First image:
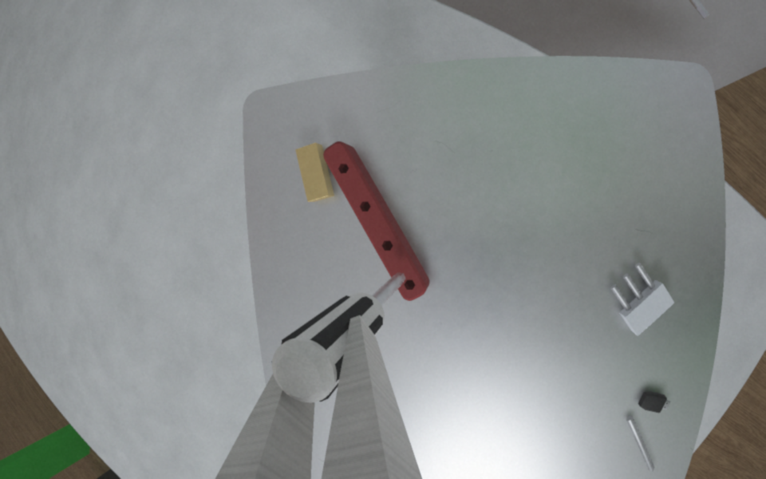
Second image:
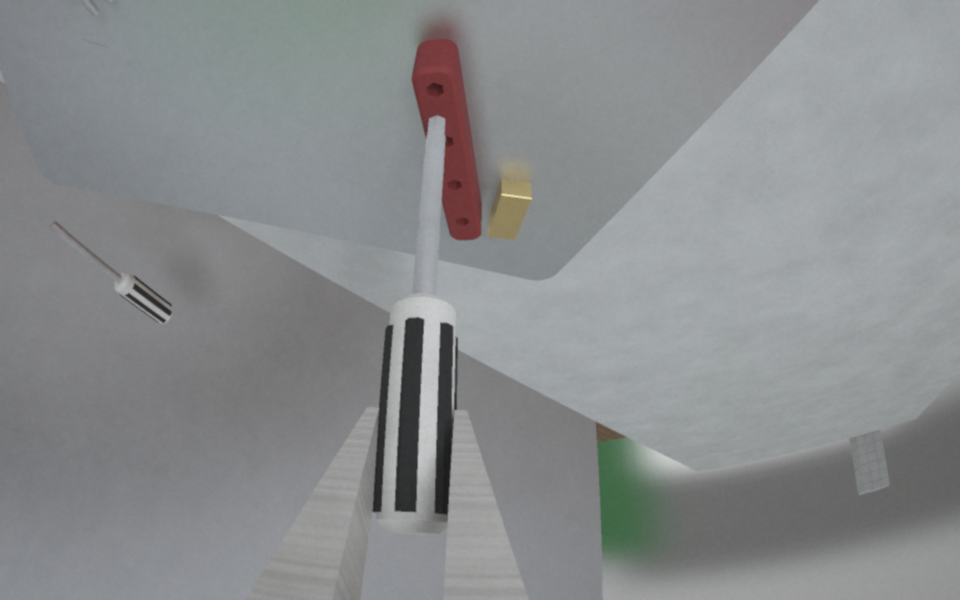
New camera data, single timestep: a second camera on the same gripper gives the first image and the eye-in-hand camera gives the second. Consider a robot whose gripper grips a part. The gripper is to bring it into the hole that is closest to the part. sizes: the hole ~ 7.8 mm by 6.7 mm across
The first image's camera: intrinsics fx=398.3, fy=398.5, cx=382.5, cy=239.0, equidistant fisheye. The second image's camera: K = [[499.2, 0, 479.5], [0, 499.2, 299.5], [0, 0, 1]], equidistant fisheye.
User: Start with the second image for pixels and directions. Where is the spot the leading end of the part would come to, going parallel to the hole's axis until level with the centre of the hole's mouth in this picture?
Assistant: (439, 104)
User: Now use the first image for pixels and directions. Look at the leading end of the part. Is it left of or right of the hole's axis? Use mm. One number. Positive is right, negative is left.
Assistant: -4.4
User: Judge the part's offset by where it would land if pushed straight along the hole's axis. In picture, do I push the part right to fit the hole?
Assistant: Yes
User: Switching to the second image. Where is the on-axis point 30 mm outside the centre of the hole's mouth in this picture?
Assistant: (429, 138)
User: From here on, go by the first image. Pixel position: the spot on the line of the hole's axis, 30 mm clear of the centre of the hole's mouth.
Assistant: (401, 294)
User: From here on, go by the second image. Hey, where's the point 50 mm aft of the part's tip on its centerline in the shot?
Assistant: (429, 217)
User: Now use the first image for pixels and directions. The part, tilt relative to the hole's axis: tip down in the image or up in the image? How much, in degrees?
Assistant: 0°
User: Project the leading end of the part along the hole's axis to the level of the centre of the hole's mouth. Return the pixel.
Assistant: (403, 274)
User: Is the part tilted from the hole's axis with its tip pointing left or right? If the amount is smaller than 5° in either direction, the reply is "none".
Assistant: none
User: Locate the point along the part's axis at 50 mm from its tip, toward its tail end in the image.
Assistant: (381, 295)
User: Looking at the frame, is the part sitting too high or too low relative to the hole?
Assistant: Too high
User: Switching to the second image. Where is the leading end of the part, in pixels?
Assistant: (437, 121)
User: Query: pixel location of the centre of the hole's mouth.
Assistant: (435, 89)
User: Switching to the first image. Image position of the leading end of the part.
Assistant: (400, 277)
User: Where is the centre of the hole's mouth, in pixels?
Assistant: (409, 284)
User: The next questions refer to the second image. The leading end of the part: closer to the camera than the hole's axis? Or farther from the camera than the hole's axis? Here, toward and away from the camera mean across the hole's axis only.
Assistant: Farther
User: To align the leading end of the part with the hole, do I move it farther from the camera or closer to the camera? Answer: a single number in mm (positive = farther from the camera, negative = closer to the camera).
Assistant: -7.7
